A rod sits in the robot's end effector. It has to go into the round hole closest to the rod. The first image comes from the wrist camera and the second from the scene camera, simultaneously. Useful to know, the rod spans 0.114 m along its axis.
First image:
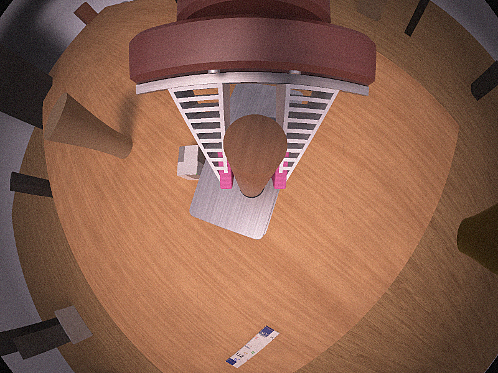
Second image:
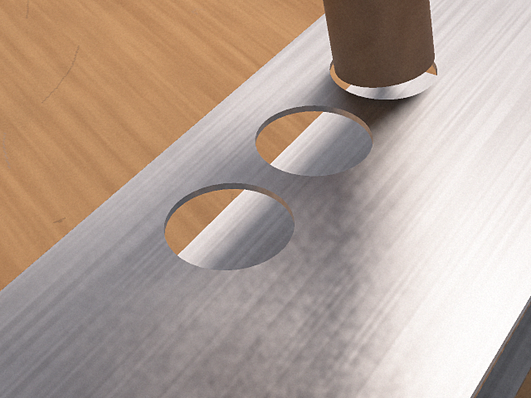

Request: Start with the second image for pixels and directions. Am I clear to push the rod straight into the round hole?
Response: Not yet. Tilt the rod's back end 10° right and 3° closer to the camera, pivoting on its tip. Then guide it straight in.
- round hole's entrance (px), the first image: (251, 185)
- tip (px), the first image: (251, 184)
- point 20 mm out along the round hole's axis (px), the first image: (248, 181)
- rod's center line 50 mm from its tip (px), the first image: (252, 175)
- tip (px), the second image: (384, 61)
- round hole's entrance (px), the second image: (383, 69)
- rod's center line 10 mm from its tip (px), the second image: (379, 22)
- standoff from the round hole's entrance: 2 mm
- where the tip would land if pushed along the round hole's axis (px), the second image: (383, 69)
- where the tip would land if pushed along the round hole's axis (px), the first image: (251, 185)
